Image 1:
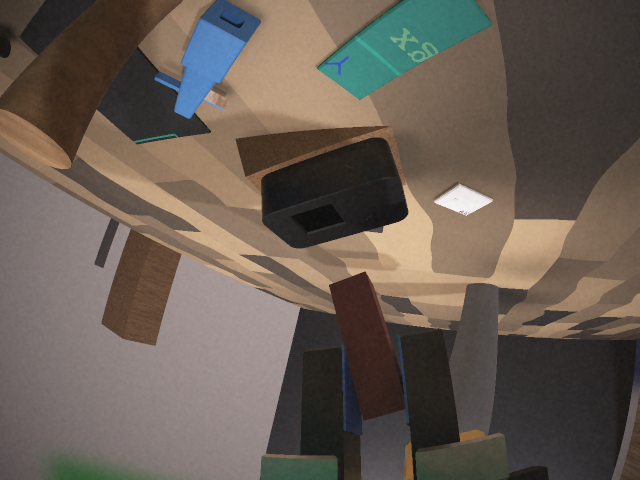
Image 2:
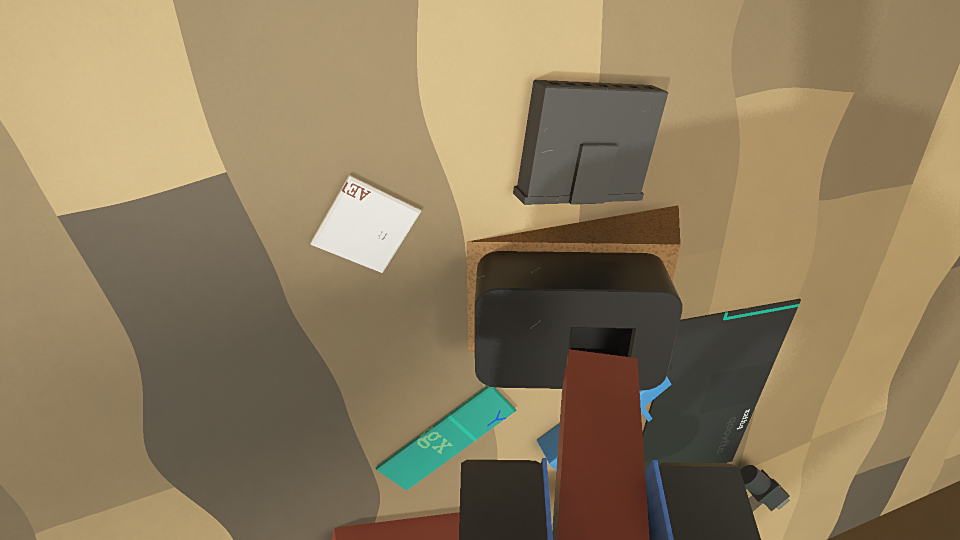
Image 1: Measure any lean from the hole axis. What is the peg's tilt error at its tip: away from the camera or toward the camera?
The tip is off by 8° away from the camera.
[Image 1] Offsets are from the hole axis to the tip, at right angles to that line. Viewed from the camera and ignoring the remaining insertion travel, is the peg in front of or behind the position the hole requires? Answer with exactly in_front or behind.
behind
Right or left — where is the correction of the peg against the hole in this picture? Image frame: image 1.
Left
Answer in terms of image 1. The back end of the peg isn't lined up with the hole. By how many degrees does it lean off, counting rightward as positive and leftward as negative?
+6°
